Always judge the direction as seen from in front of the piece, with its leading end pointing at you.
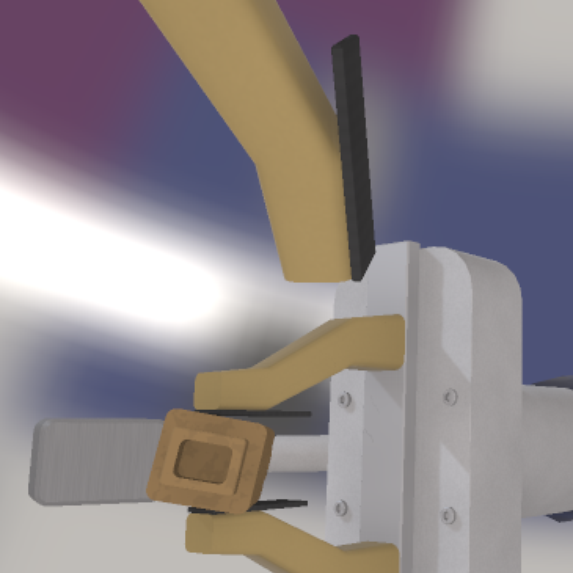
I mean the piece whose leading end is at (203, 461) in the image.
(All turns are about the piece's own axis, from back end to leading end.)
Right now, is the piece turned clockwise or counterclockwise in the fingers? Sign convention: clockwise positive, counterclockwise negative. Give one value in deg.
11
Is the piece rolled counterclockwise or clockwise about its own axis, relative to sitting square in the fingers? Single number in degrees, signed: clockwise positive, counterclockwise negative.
11
